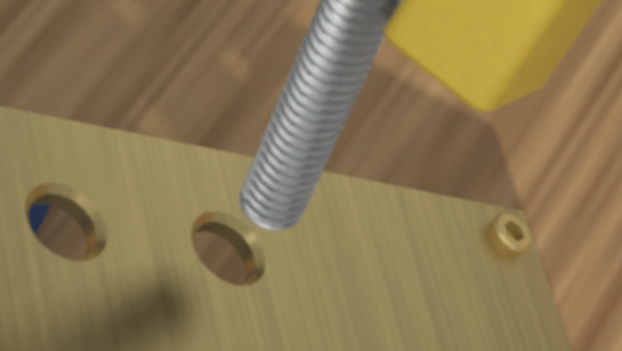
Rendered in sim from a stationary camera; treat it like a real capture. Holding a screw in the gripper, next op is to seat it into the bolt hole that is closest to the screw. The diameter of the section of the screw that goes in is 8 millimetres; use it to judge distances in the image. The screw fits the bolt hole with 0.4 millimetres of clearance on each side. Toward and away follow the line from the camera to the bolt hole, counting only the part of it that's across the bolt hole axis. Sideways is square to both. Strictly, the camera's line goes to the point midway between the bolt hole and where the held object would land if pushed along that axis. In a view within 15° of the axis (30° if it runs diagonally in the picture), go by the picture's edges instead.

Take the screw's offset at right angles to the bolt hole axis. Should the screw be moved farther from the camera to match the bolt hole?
Yes
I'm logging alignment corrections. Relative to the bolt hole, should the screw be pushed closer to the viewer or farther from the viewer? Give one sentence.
It should be pushed farther from the viewer.
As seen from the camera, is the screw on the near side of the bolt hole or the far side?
near
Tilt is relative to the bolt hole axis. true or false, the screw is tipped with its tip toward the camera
false
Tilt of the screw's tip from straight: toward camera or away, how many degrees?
Away, 10°
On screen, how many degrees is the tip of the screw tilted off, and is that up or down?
14°, down
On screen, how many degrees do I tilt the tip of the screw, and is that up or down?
14°, up
